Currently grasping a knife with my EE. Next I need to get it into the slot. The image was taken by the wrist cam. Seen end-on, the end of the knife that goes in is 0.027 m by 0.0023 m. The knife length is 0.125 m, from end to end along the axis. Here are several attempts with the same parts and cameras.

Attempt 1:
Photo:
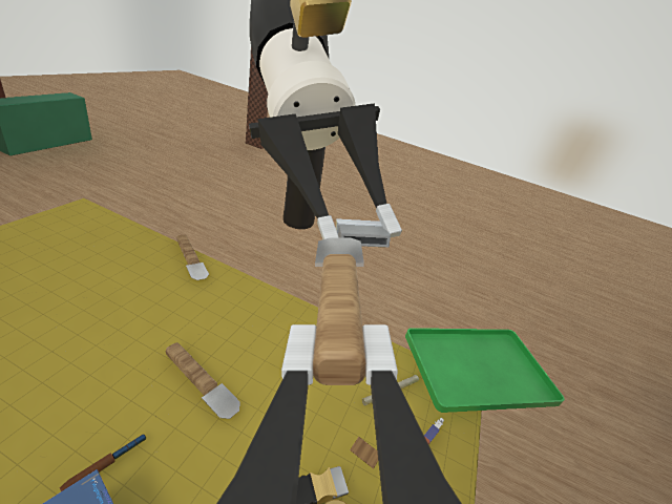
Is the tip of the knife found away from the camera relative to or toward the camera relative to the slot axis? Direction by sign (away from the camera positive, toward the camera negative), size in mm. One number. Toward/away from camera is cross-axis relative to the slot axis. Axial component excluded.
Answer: -8
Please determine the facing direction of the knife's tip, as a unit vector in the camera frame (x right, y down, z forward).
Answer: [0.01, -0.39, 0.92]

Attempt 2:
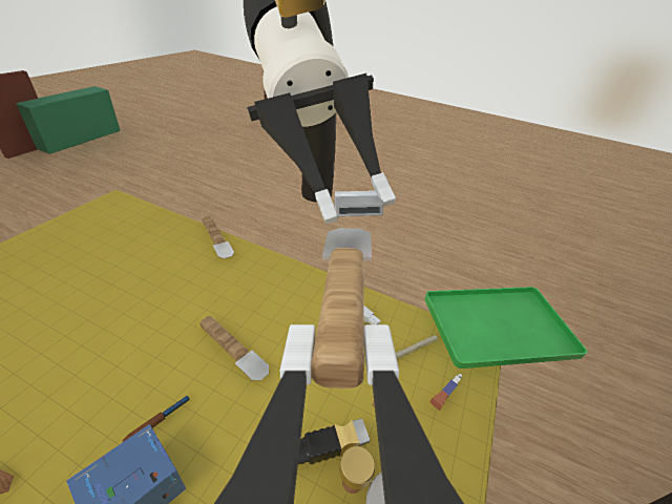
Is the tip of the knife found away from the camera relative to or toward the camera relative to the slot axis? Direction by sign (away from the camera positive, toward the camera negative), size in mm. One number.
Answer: 4
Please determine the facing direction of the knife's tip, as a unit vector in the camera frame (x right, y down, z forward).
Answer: [0.07, -0.45, 0.89]

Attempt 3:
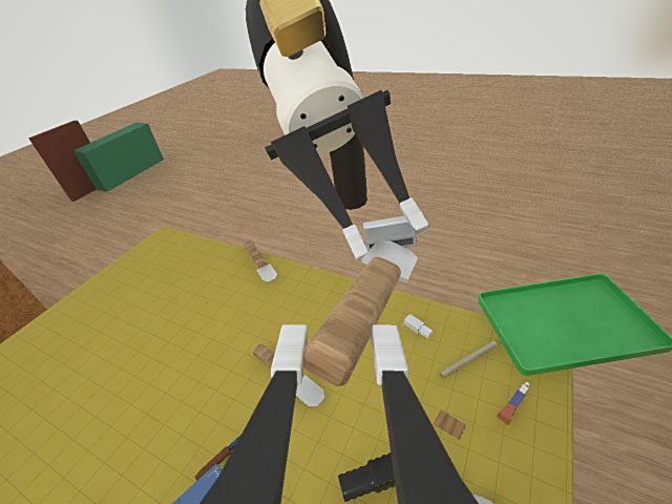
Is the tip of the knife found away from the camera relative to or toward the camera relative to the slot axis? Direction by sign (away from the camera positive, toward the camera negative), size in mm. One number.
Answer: -1
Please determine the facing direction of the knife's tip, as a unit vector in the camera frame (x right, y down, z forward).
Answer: [0.36, -0.34, 0.87]

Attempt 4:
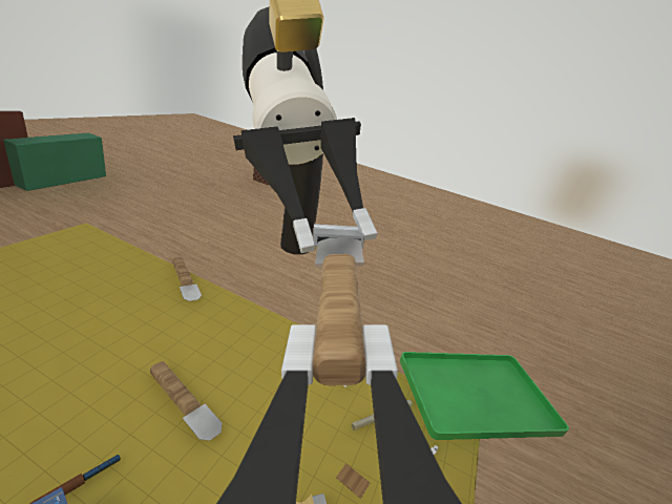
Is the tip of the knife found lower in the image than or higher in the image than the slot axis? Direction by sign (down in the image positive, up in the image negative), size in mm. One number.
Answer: -3
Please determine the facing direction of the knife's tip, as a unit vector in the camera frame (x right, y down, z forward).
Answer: [0.01, -0.39, 0.92]

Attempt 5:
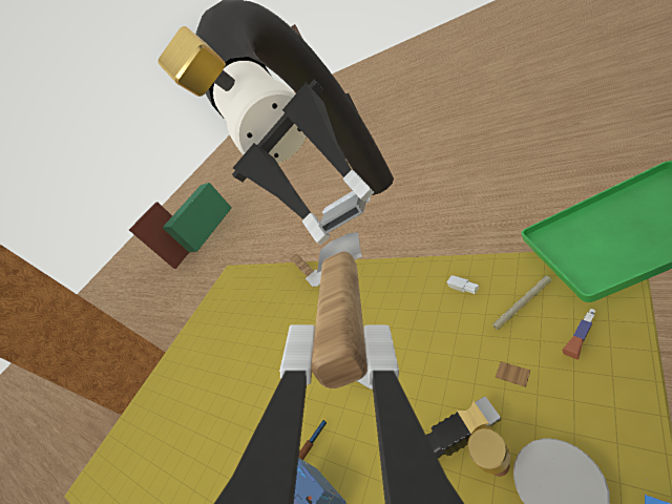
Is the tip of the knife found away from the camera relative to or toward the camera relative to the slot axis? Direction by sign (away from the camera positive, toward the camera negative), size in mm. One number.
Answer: 4
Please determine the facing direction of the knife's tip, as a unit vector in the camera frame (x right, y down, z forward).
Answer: [0.01, -0.39, 0.92]

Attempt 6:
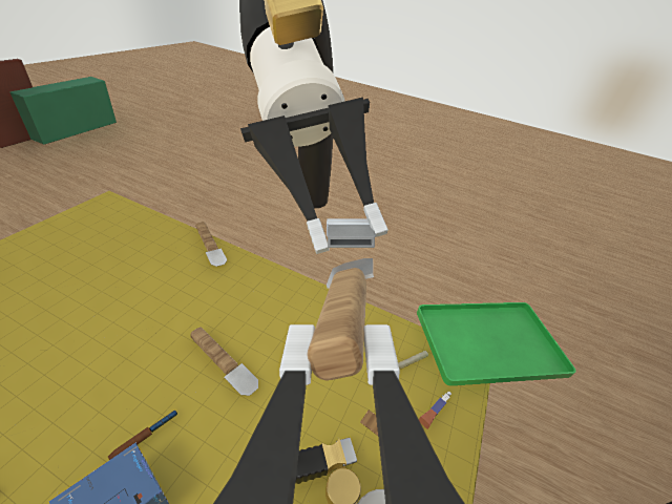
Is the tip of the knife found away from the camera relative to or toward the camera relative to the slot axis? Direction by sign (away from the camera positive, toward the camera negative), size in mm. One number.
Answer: 8
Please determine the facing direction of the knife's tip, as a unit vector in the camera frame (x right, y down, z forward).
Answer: [0.10, -0.24, 0.97]
